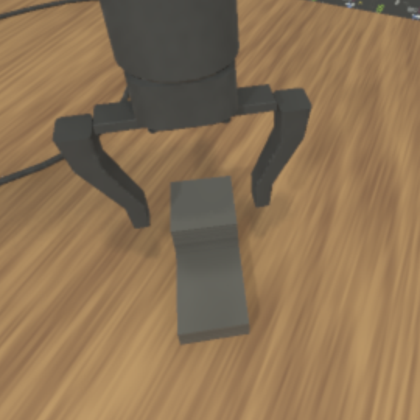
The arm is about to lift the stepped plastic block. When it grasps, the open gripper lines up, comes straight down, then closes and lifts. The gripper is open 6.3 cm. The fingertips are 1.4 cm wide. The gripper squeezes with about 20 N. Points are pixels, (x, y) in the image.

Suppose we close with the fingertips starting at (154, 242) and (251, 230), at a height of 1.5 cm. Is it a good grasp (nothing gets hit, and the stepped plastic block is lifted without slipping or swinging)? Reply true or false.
true
